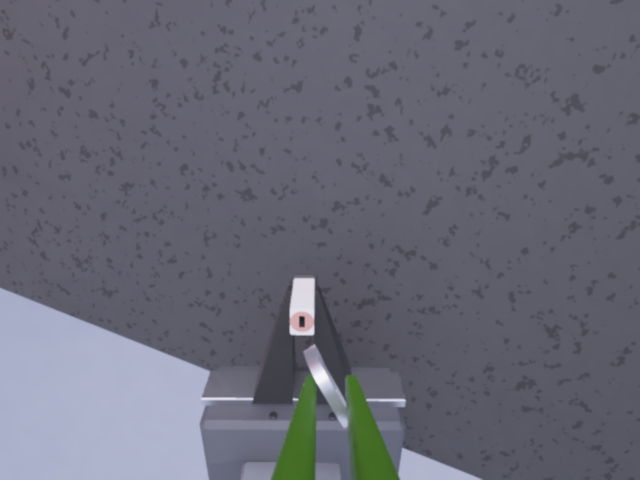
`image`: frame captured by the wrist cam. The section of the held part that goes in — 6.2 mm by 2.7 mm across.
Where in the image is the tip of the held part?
(313, 347)
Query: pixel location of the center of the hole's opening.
(301, 321)
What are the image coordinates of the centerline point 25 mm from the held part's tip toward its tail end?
(320, 366)
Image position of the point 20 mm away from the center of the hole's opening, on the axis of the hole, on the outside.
(300, 346)
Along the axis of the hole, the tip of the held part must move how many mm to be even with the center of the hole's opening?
26.3 mm
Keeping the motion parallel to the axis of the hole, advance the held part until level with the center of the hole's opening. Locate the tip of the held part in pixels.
(314, 314)
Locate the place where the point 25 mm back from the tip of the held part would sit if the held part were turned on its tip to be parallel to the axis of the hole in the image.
(312, 388)
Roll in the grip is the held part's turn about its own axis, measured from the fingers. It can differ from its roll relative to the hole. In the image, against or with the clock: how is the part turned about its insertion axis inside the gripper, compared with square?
against the clock
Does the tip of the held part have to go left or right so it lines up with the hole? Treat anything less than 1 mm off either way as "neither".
Left
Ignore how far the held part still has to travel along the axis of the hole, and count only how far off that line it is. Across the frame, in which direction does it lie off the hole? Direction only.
right
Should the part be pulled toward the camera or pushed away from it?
pushed
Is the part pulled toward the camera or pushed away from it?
pulled
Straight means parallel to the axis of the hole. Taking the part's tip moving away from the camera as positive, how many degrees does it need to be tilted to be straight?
-21°
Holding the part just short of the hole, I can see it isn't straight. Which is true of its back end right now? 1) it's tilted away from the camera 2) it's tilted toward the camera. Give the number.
2
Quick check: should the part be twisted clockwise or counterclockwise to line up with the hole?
clockwise
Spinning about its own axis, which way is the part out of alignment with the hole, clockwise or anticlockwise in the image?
It's out anticlockwise.
